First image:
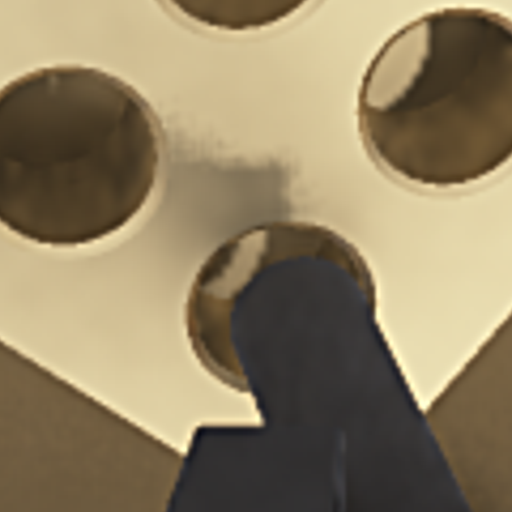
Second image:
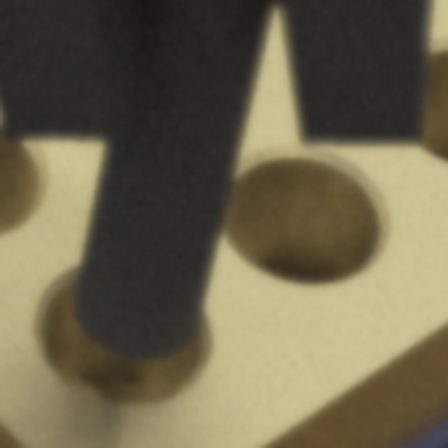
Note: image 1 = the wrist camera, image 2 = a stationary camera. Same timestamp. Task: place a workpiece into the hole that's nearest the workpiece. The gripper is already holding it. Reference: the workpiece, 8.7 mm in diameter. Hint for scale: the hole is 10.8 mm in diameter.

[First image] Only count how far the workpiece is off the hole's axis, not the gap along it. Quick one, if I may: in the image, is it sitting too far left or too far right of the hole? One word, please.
right
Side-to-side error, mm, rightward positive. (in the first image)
0.7 mm
